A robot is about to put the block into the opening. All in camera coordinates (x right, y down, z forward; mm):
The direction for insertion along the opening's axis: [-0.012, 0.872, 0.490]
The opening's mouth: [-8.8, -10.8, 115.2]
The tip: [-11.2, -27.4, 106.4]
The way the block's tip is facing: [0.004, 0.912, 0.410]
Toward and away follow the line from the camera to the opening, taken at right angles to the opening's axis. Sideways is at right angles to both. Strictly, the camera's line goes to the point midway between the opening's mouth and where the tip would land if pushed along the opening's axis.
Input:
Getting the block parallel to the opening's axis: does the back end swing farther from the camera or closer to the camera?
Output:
Closer
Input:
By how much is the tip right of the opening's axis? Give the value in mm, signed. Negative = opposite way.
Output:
-2.6
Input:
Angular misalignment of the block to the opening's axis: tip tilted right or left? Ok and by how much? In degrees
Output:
0°
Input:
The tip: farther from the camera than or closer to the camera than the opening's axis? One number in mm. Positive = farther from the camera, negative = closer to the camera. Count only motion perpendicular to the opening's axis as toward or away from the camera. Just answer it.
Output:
0.7
